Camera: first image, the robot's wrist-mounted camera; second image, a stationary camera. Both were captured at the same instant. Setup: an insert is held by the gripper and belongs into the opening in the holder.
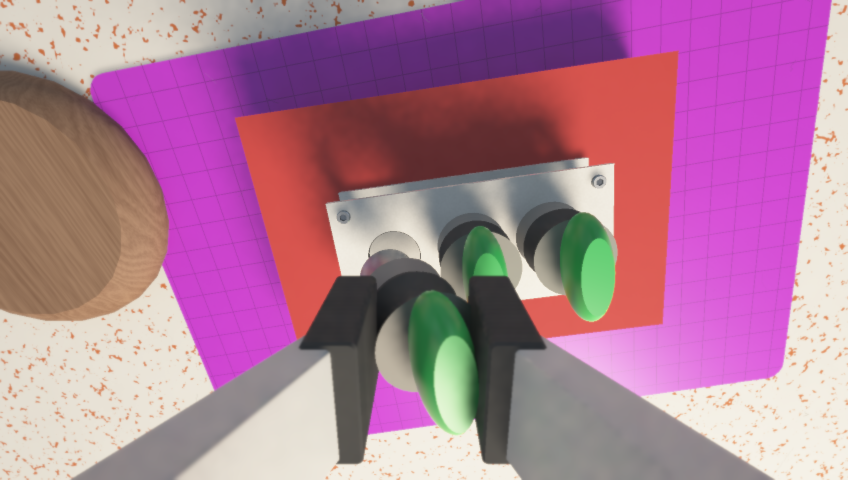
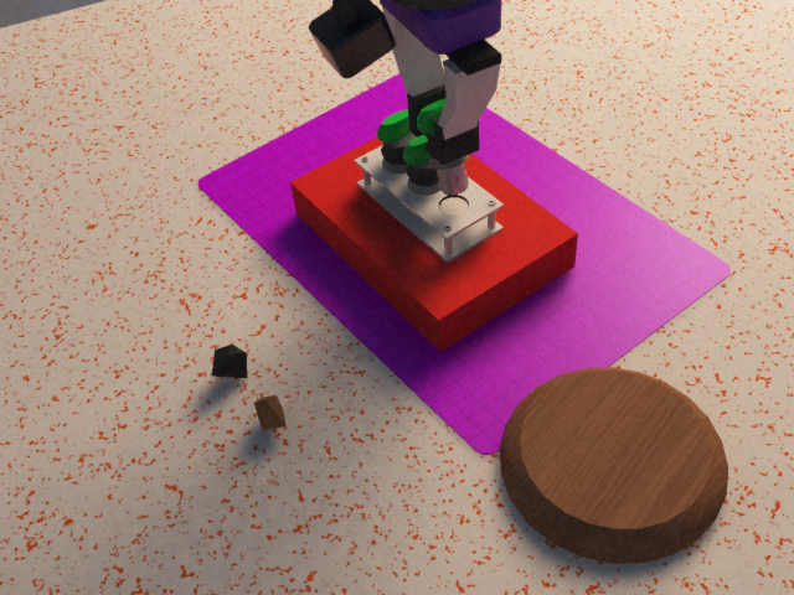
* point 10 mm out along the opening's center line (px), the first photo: (392, 266)

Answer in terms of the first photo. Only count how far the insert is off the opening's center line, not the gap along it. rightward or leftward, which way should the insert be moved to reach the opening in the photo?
rightward

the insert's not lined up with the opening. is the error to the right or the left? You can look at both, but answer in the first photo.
to the left
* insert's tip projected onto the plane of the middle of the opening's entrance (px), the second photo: (455, 205)
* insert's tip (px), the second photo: (455, 189)
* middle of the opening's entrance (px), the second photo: (453, 204)
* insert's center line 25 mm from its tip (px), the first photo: (407, 307)
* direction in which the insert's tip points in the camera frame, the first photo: [-0.32, -0.27, 0.91]
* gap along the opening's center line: 14.3 mm

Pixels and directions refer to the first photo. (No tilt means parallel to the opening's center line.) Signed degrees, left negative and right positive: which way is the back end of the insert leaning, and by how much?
+18.3°

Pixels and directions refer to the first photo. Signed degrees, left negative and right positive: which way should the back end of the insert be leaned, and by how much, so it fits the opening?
-18.3°
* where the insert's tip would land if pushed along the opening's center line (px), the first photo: (389, 257)
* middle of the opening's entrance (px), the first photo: (394, 256)
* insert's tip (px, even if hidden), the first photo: (386, 273)
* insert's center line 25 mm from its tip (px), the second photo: (447, 153)
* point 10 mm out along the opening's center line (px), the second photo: (453, 193)

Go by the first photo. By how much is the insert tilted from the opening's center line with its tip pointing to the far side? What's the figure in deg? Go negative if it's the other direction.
5.1

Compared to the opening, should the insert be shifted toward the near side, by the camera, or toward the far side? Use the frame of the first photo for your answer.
Toward the near side, 1.0 mm.

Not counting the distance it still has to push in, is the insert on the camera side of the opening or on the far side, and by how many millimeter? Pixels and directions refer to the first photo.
On the far side, 1.0 mm.

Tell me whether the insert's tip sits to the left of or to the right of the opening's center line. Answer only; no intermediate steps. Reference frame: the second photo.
right

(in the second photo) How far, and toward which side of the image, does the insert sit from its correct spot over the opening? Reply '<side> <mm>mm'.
right 1.4mm
